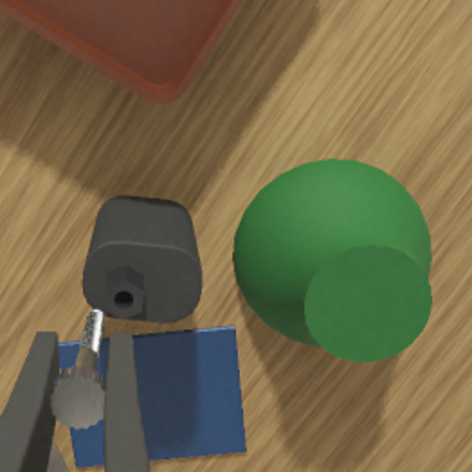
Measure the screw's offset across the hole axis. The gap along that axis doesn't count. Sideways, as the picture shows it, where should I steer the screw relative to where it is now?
Further right

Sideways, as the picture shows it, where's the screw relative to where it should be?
Too far left

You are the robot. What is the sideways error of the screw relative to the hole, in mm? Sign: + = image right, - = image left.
-6.8 mm

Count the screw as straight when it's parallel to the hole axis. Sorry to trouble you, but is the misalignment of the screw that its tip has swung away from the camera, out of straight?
Yes

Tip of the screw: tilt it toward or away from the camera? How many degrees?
Toward, 2.1°

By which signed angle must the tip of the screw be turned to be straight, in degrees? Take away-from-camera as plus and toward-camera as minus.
-2.1°

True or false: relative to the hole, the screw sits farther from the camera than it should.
True

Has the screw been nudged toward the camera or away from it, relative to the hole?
Away from it
